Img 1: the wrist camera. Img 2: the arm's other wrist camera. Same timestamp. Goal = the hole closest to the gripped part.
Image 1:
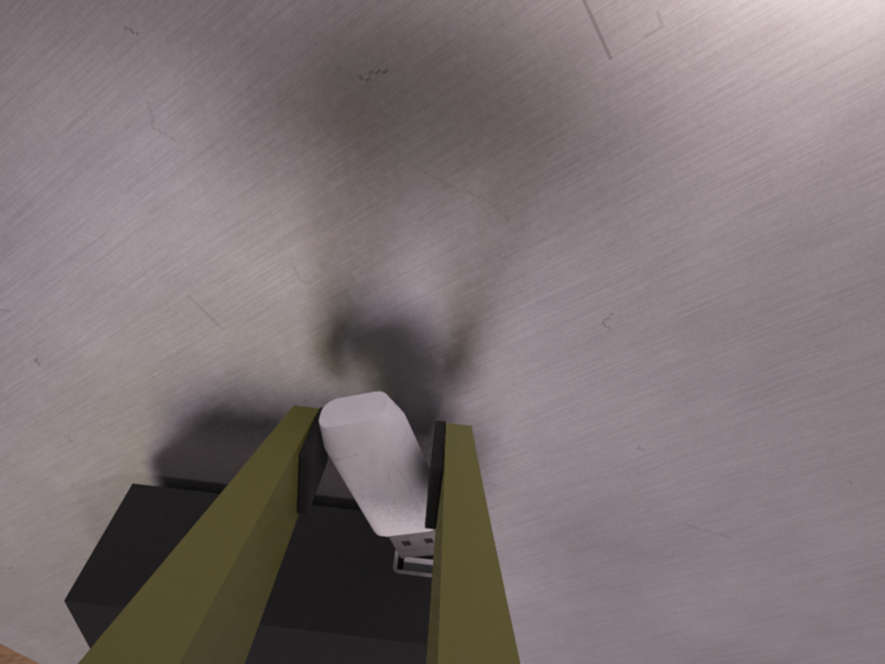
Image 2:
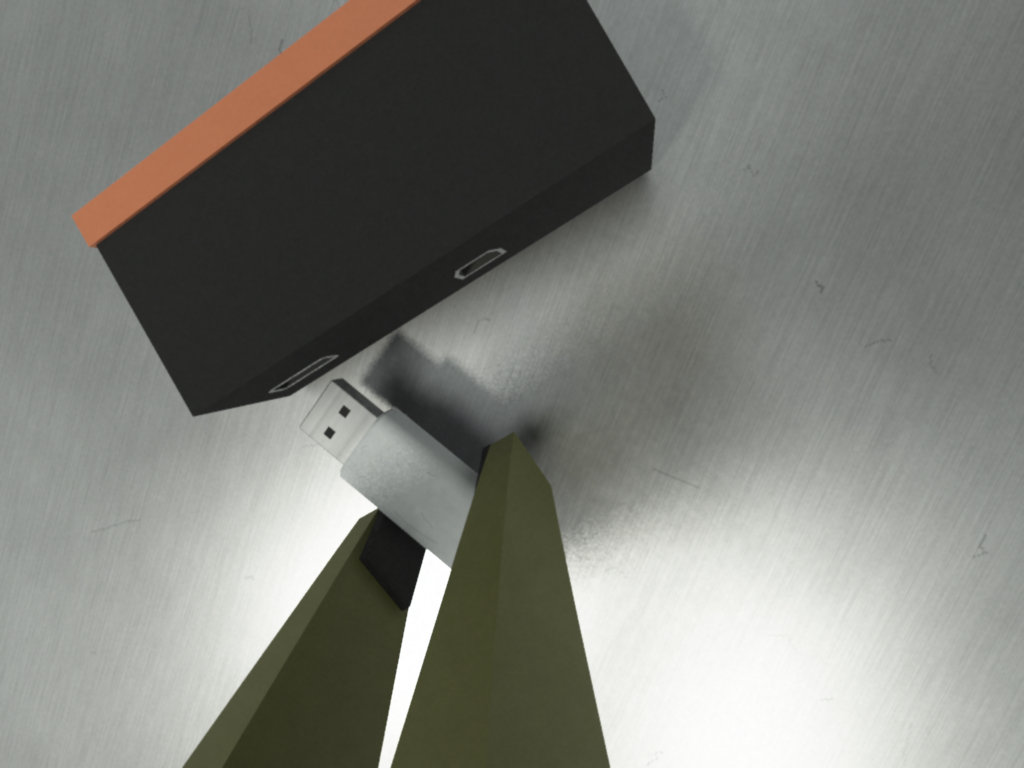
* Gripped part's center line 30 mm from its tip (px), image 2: [438, 500]
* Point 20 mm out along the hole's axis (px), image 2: [354, 462]
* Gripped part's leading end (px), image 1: [426, 547]
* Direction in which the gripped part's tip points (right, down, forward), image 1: [0.29, 0.77, 0.57]

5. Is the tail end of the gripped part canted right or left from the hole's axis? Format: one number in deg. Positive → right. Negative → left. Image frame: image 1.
-22.2

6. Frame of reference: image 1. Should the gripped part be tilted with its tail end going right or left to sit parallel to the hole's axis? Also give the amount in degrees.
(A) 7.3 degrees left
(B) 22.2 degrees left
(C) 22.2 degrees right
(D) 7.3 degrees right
C
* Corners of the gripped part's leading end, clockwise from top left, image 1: [402, 541], [451, 536], [450, 553], [400, 559]

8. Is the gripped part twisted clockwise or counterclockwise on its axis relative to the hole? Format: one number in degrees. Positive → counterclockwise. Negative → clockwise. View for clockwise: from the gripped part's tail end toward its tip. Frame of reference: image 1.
0.4
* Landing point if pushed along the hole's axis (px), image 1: [423, 562]
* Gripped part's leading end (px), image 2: [320, 402]
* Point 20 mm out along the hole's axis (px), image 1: [431, 512]

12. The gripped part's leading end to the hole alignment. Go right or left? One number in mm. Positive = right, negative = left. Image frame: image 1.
0
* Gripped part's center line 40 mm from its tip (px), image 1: [364, 430]
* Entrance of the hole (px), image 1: [423, 563]
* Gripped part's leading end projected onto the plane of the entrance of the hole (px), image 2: [303, 373]
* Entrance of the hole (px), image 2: [303, 373]

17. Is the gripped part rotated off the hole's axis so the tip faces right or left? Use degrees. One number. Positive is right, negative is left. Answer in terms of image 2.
-19.5

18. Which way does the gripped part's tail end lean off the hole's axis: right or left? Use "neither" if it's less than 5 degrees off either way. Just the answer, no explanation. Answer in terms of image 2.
Right
